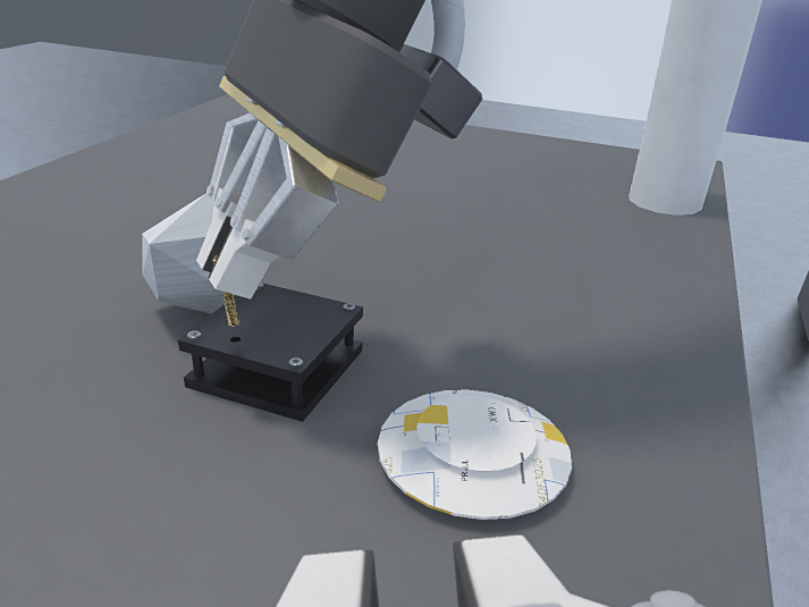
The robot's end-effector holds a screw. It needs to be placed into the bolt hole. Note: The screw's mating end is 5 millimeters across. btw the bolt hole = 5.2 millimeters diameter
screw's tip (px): x=233, y=324
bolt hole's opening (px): x=235, y=339
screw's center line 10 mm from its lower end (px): x=230, y=305
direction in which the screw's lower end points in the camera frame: [0.02, 0.83, 0.56]
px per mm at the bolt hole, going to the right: 2.1
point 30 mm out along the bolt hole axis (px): x=230, y=283
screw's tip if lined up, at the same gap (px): x=234, y=324
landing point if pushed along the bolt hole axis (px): x=235, y=339

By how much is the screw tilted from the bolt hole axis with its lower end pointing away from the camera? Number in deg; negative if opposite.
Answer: -1

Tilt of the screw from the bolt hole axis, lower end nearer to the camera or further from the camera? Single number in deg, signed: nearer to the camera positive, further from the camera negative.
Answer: +1
